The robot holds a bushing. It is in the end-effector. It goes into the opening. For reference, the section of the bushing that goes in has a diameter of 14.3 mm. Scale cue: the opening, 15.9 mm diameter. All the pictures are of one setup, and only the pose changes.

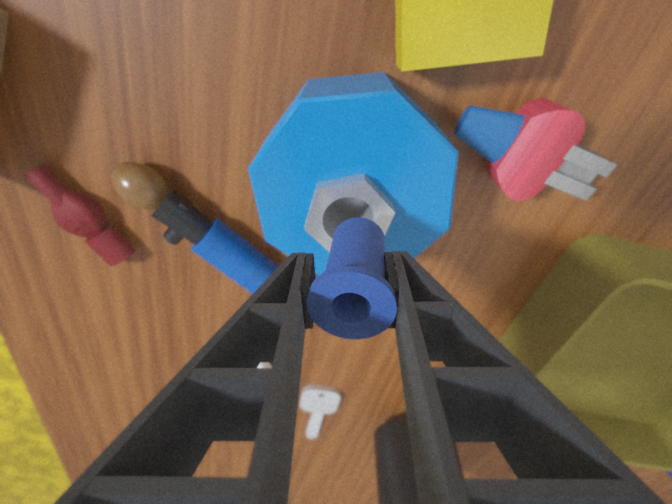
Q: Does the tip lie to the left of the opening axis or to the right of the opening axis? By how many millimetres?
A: right, 2.6 mm
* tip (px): (358, 240)
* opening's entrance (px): (348, 221)
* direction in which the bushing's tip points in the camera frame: [0.11, -0.56, 0.82]

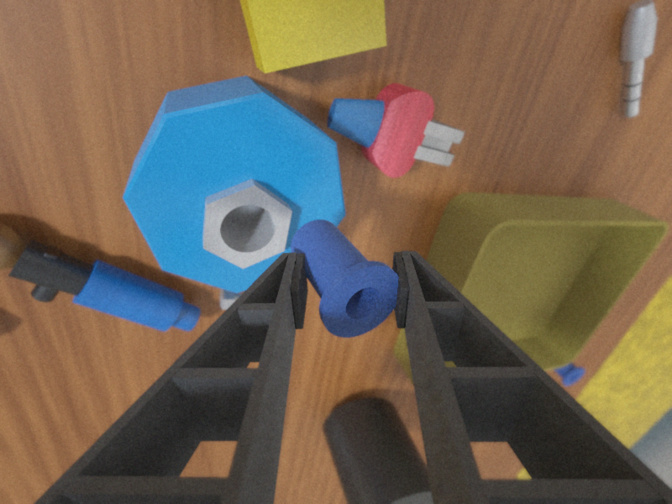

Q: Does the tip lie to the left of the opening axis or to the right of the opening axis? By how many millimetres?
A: right, 15.8 mm
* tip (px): (315, 243)
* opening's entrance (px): (248, 229)
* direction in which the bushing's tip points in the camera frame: [-0.43, -0.50, 0.75]

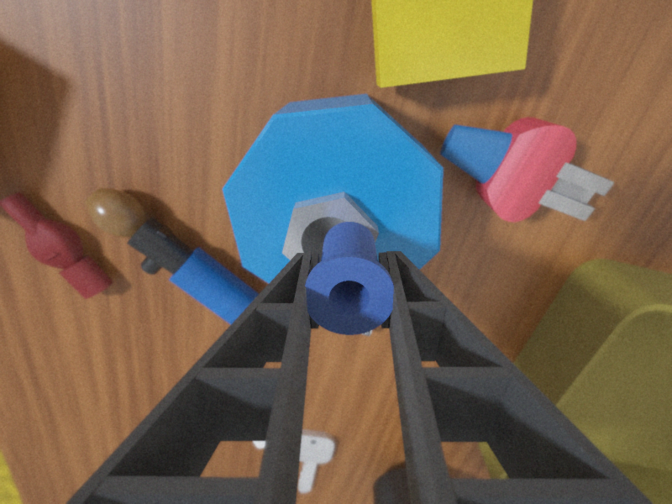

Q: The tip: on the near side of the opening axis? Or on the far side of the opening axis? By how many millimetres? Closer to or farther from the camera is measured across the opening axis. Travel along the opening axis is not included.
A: far side, 0.3 mm

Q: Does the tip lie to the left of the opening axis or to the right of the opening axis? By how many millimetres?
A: right, 5.5 mm
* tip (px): (349, 245)
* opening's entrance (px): (329, 243)
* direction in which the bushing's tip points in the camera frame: [0.03, -0.42, 0.90]

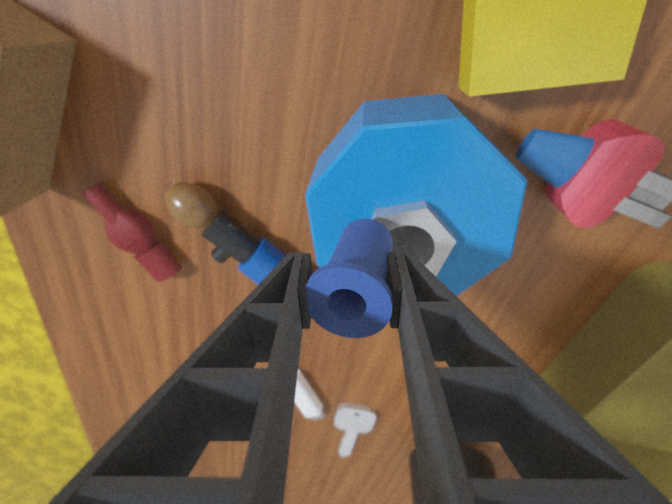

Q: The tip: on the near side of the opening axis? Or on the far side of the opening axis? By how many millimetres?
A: near side, 6.2 mm

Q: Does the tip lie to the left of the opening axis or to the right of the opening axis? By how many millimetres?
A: left, 11.0 mm
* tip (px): (366, 241)
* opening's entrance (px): (406, 249)
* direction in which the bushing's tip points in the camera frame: [0.23, -0.52, 0.82]
